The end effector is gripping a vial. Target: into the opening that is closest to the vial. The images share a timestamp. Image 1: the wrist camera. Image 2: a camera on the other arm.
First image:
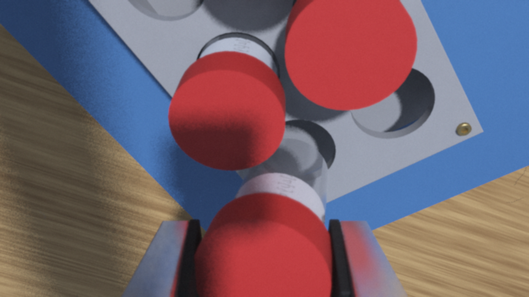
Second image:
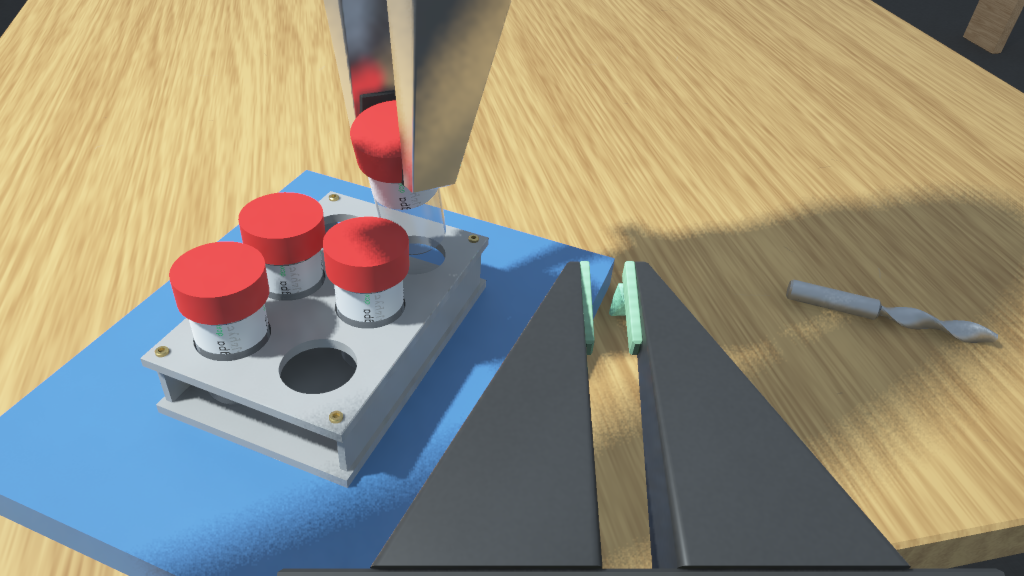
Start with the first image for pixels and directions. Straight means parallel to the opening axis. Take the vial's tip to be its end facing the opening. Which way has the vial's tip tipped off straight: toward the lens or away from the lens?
Away from the lens, by 13°.

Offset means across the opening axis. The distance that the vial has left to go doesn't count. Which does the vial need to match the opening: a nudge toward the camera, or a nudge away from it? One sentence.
It needs a nudge away from the camera.

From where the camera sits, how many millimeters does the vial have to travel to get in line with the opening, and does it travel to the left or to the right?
3 mm, to the right

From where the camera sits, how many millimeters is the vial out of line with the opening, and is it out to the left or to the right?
3 mm, to the left

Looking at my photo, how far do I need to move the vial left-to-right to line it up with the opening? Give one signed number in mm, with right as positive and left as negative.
+3 mm

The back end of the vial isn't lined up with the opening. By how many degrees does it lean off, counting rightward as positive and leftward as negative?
-6°
